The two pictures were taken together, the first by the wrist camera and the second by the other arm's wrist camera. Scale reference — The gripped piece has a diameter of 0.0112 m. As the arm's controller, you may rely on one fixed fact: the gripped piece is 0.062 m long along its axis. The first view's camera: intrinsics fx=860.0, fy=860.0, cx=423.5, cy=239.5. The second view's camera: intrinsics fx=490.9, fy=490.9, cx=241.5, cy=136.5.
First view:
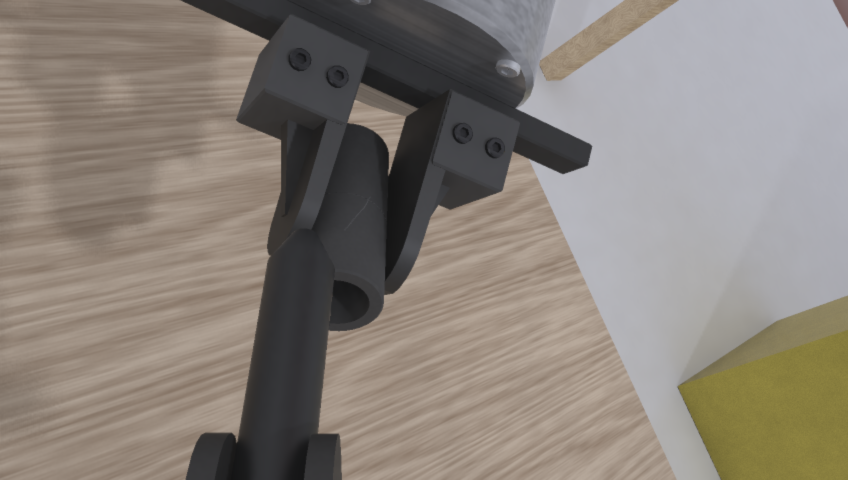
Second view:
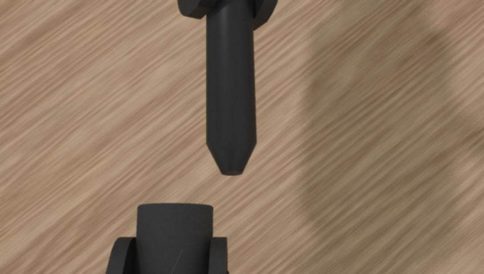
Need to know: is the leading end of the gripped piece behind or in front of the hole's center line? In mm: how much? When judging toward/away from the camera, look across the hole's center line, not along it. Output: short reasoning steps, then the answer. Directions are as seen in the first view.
The first view: tip at (305, 236), hole at (335, 302)
The second view: tip at (231, 173), hole at (175, 205)
Let g be the gap along the axis, d the offset away from the first view's camera, and s the offset to the right in the first view
s ≈ -6.6 mm
In the first view it looks -10.7 mm out along the axis: 0.77 g + 0.64 d + 0.02 s = -10.7
In the second view it looks 7.0 mm out along the axis: 1.0 g - 0.07 d + 0.02 s = 7.0
Solving: g = 5.5 mm, d = -23.1 mm
So: 23.1 mm in front

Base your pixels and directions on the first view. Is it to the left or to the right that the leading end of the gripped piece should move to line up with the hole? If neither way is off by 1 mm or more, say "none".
Right

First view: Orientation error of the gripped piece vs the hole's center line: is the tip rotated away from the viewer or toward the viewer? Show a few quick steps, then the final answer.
Tip at (305, 236)
30 mm back along its center line: (284, 393)
If it were straight, that would be at (286, 384)
The difference has a component of 9.4 px away from the viewer
At about 3.85 px/mm, that's 9.4 / 3.85 = 2.4 mm
Its back end leans asin(2.4 / 30) = 5° that way, so its tip points toward the viewer
So: Toward

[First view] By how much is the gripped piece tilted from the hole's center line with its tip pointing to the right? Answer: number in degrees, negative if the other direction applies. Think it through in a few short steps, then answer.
Tip at (305, 236)
30 mm back along its center line: (284, 393)
If it were straight, that would be at (286, 384)
The difference has a component of 1.8 px to the left
At about 6.89 px/mm, that's 1.8 / 6.89 = 0.3 mm
Its back end leans asin(0.3 / 30) = 1° that way, so its tip points to the right
So: 1
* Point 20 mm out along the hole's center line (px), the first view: (327, 389)
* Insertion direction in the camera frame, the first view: [0.00, -0.72, 0.69]
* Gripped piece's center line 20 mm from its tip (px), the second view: (230, 87)
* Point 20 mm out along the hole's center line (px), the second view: (178, 128)
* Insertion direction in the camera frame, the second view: [0.00, 0.98, -0.21]
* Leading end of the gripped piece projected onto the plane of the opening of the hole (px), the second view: (231, 199)
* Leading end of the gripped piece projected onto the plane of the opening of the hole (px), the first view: (308, 214)

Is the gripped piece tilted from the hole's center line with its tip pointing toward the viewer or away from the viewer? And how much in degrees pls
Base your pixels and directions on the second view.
5° toward

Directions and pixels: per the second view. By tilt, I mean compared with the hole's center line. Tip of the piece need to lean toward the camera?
No
